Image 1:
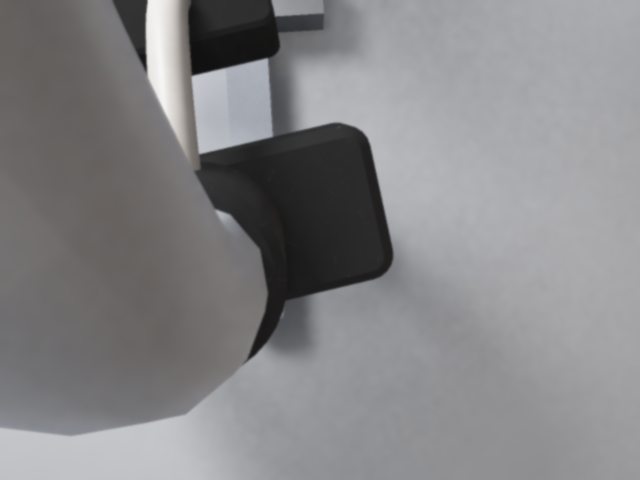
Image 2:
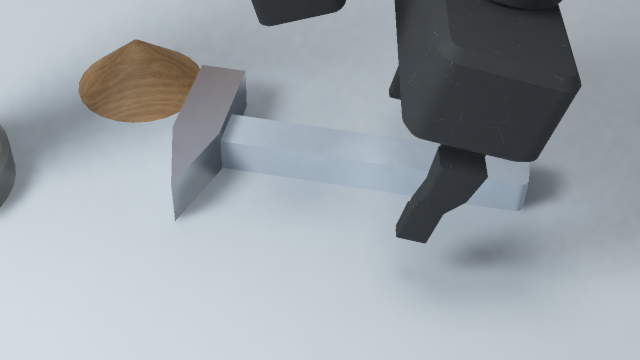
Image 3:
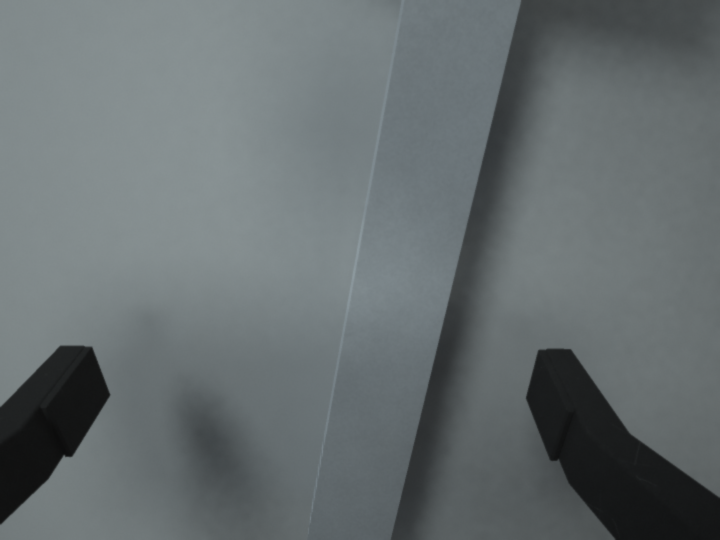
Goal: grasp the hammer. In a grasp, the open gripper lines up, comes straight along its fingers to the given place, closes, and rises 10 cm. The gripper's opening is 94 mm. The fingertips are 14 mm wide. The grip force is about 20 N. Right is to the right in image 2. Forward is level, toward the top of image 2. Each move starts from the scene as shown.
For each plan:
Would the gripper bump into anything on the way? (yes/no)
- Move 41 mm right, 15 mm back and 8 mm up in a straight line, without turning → no
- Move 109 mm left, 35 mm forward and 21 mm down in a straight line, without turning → yes
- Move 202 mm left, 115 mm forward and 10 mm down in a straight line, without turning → yes
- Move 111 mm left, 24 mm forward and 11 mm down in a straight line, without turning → yes
